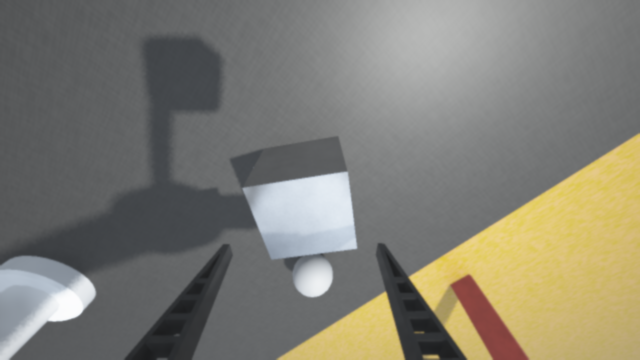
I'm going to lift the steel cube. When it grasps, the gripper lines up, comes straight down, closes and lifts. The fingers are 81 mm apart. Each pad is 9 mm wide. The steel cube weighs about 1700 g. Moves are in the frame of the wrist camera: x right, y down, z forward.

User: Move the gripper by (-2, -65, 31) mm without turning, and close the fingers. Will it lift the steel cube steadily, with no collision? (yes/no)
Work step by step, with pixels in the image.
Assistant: Open fingertips: (246, 142) and (362, 142)
Their height above the table: 20 mm
Way in: clear.
The fingers overlap it by 40 mm from their tips.
They meet a corner or a slope.
That's too steep for friction to hold.
Answer: no
